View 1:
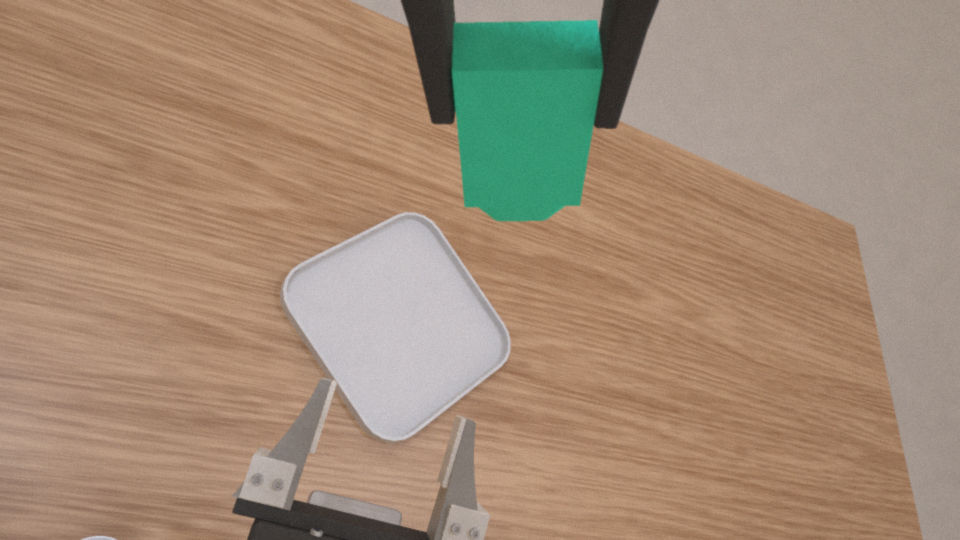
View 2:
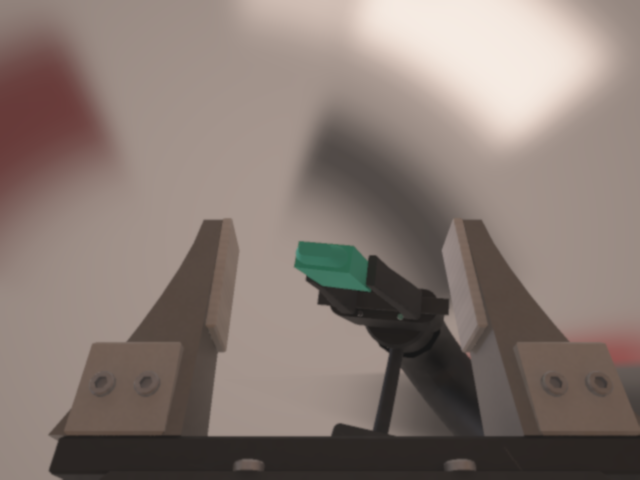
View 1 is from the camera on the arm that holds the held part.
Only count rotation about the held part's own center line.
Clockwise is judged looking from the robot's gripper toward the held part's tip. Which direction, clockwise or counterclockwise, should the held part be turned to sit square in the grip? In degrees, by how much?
Clockwise, 3 deg

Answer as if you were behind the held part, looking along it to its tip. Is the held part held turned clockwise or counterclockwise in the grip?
Counterclockwise

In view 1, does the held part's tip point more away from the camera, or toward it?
Away

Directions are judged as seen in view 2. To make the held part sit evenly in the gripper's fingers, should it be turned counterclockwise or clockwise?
Counterclockwise

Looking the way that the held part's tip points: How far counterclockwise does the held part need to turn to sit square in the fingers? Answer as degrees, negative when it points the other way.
-3
